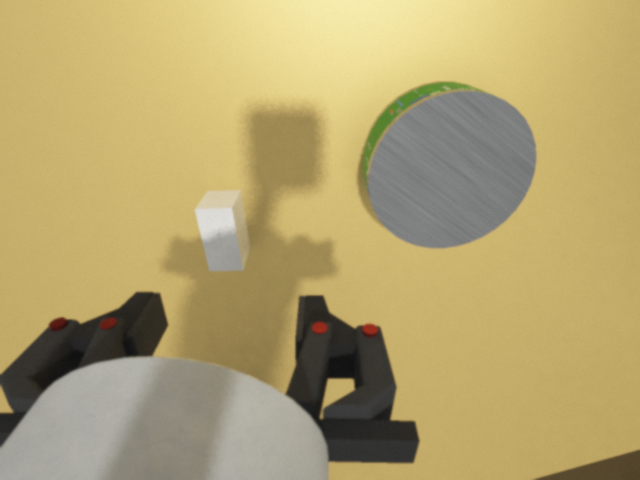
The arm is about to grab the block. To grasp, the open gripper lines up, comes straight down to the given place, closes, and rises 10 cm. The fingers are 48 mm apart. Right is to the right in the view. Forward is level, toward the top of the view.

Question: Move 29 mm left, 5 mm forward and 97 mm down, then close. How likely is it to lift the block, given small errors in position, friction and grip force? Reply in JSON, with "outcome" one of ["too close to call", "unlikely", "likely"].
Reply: {"outcome": "too close to call"}
